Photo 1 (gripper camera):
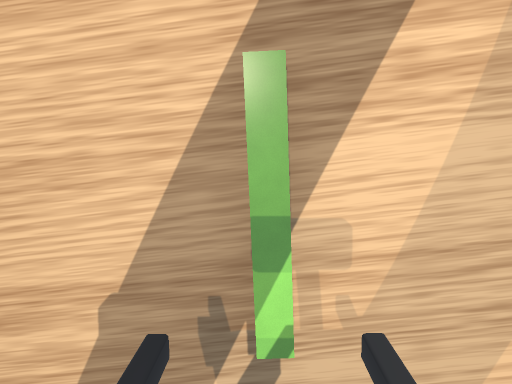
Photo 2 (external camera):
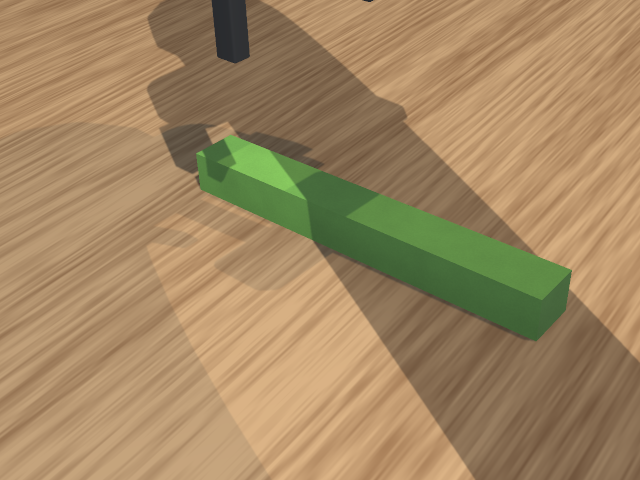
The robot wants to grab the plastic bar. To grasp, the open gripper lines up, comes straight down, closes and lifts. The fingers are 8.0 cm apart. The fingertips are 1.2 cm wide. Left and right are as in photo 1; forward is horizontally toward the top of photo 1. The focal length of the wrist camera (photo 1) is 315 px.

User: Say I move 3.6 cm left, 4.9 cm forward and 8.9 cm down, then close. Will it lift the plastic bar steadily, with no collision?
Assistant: No.
